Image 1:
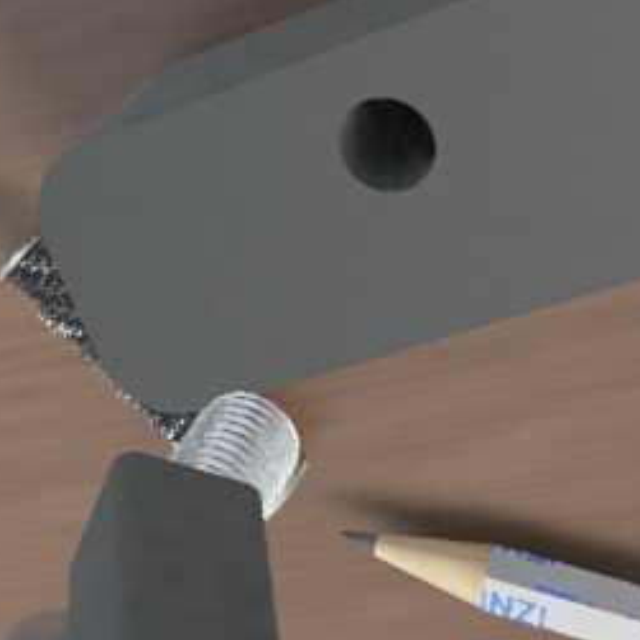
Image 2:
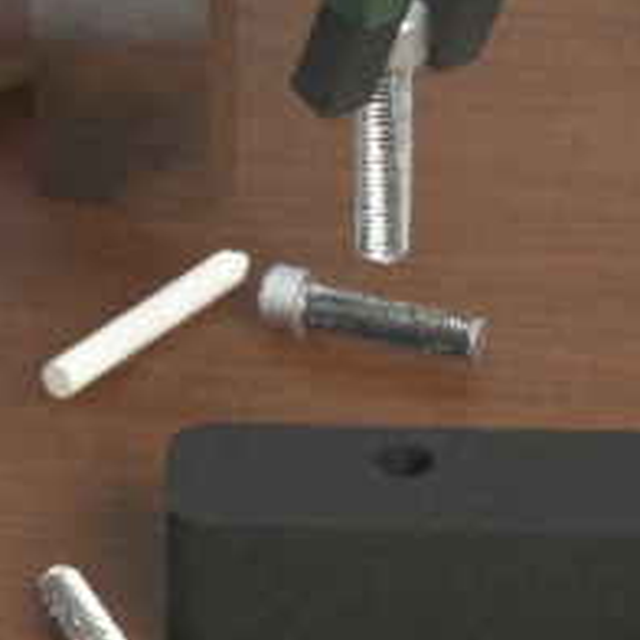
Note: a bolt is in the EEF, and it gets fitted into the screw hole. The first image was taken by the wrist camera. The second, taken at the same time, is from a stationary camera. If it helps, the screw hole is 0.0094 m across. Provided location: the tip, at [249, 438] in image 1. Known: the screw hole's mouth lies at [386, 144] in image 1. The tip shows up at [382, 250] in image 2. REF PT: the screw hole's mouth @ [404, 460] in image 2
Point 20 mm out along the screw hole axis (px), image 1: [334, 220]
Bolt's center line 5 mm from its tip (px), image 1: [229, 471]
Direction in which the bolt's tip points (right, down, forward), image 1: [0.36, -0.19, 0.91]
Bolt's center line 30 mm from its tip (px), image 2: [385, 74]
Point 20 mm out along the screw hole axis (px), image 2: [407, 353]
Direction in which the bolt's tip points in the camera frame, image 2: [0.07, 0.89, 0.46]
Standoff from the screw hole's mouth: 42.8 mm
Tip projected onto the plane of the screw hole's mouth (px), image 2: [378, 486]
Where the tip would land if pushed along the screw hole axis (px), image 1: [378, 230]
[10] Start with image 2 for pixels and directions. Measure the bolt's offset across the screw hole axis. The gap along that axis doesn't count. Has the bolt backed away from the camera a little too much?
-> No
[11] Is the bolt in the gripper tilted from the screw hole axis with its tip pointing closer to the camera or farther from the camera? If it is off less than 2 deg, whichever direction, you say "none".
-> none
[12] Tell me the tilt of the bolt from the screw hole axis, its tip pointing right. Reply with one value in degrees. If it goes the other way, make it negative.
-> 0
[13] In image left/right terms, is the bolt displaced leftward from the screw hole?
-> Yes
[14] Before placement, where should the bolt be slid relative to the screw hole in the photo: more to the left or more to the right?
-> It should be slid more to the right.
